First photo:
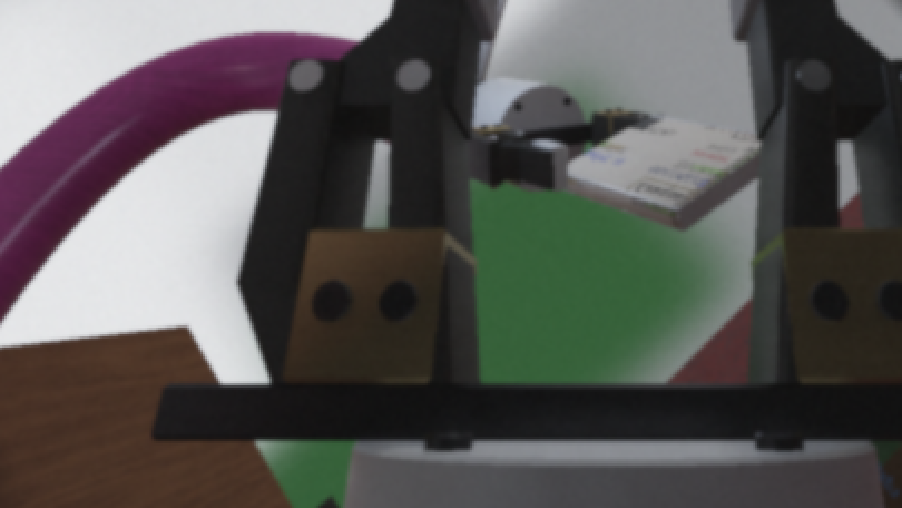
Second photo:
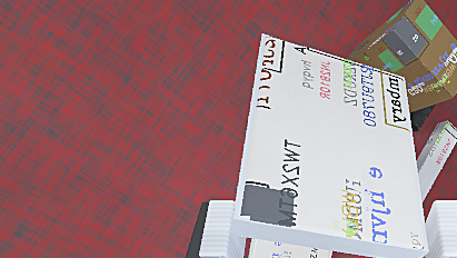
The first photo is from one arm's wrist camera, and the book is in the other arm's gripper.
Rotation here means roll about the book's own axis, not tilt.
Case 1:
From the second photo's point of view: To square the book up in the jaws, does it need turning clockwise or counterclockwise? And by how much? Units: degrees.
18.7 degrees counterclockwise

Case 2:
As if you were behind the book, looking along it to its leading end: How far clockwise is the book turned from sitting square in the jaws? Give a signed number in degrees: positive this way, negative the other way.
18.7

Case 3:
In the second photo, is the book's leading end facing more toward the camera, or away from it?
away
